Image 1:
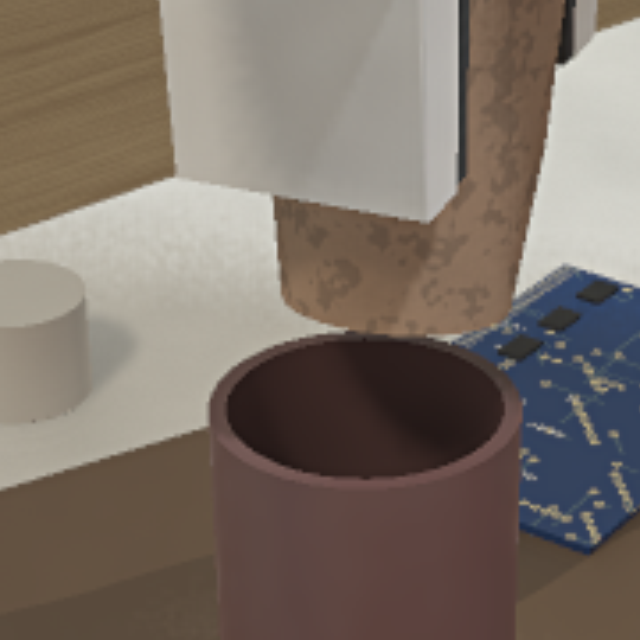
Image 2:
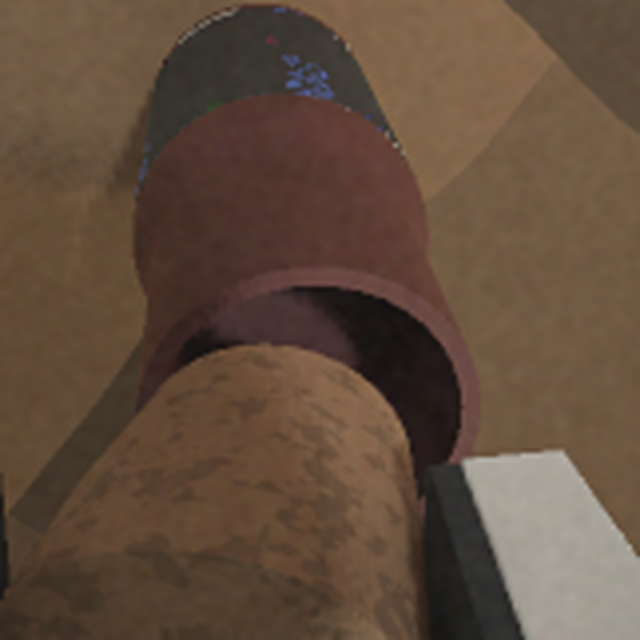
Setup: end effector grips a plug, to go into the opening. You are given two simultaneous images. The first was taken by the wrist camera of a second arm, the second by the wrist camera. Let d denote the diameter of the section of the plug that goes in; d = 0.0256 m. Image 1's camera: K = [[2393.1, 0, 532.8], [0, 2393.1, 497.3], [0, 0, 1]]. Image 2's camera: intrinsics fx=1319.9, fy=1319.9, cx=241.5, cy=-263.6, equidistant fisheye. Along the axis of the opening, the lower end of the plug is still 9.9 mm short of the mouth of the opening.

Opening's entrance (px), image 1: [365, 405]
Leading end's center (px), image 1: [396, 299]
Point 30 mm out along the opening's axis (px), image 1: [362, 111]
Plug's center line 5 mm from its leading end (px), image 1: [399, 248]
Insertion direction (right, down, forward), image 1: [-0.03, 0.84, 0.54]
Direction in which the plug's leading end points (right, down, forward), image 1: [-0.08, 0.92, 0.38]
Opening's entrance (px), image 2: [309, 421]
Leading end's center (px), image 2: [272, 462]
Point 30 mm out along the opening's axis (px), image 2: [343, 627]
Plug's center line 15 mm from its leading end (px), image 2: [242, 568]
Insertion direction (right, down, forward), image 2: [-0.03, 0.02, 1.00]
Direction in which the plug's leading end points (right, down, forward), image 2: [0.16, 0.01, 0.99]
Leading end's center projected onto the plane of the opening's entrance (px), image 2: [266, 406]
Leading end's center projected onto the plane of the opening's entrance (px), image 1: [396, 391]
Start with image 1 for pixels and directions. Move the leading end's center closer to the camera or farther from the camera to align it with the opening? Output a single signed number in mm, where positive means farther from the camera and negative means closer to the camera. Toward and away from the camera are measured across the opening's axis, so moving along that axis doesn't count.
-2.7
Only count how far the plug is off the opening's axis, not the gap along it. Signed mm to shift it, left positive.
3.0 mm
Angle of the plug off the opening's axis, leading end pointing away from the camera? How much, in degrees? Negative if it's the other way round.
-10
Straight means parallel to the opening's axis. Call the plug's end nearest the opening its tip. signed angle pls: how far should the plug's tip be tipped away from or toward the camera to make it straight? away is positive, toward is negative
+10°
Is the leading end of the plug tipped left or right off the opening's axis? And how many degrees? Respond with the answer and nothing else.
4° left
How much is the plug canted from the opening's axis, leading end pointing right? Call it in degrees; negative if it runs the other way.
-4
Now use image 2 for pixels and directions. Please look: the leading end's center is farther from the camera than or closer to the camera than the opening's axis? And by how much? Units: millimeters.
2.1 mm closer
